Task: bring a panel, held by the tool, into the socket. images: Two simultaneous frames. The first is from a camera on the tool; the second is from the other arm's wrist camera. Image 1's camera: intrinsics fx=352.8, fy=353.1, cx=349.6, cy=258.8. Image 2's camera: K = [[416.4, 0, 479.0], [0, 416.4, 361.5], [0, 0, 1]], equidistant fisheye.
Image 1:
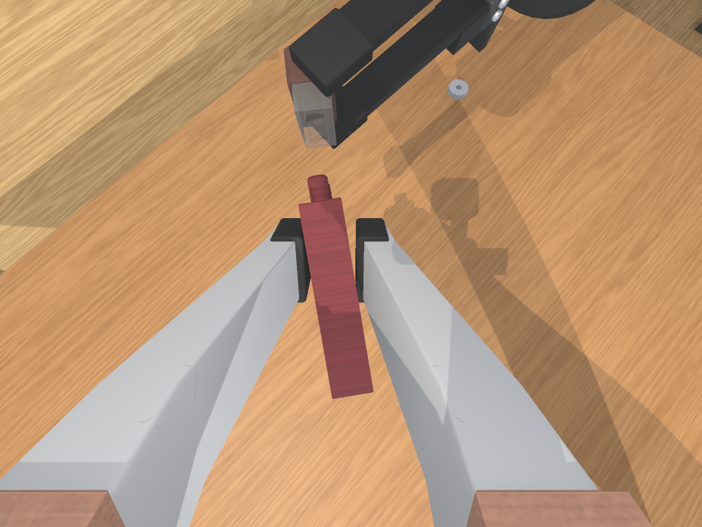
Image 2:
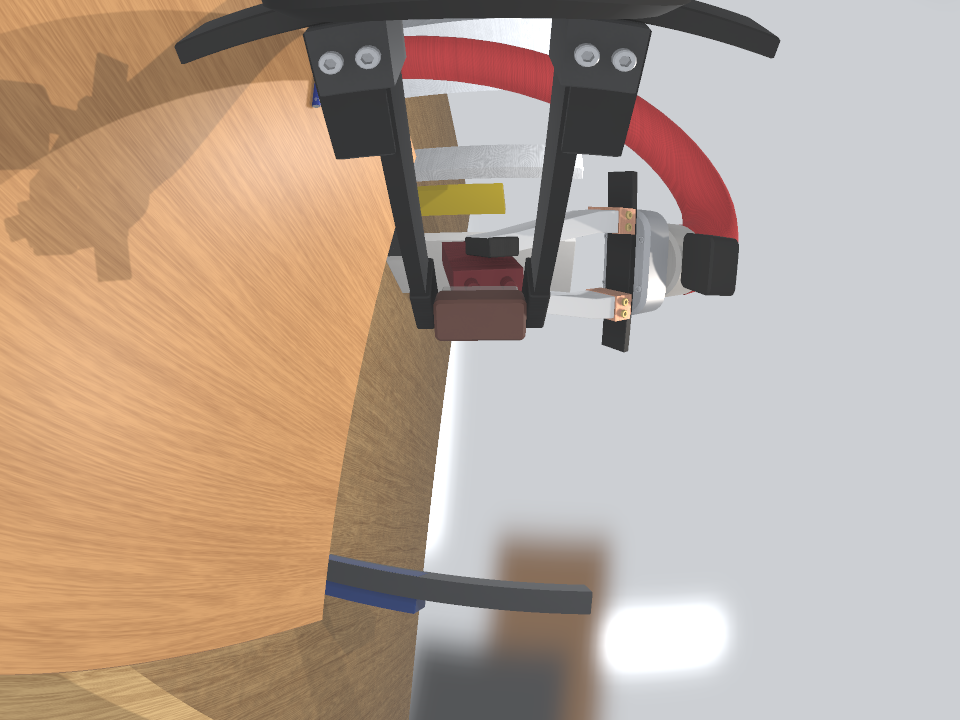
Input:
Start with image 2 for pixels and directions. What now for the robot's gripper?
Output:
Tilt the panel's tail end 9 degrees right and 3 degrees away from the camera, pivoting on its leading end. Move the panel 5.9 mm left and 1.7 mm towards the camera. Then slide it straight in.
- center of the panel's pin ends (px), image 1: (319, 180)
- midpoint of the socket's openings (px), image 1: (317, 130)
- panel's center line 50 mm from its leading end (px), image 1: (341, 314)
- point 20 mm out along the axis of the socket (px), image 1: (323, 180)
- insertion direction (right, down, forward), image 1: [-0.12, -0.99, 0.10]
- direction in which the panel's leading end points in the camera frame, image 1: [-0.17, -0.98, -0.06]
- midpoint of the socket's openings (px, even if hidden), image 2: (479, 301)
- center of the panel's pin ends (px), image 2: (492, 289)
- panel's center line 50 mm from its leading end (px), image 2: (475, 261)
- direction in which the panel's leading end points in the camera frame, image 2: [0.17, 0.49, -0.86]
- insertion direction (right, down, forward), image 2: [0.00, 0.45, -0.89]
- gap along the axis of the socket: 22.1 mm
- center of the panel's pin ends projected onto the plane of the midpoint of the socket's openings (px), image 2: (494, 304)
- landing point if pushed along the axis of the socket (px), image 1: (312, 123)
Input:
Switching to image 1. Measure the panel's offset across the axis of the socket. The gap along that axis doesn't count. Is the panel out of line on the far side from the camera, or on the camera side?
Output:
On the camera side, 5.9 mm.
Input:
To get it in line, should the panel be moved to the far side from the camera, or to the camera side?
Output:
To the far side from the camera, 5.9 mm.
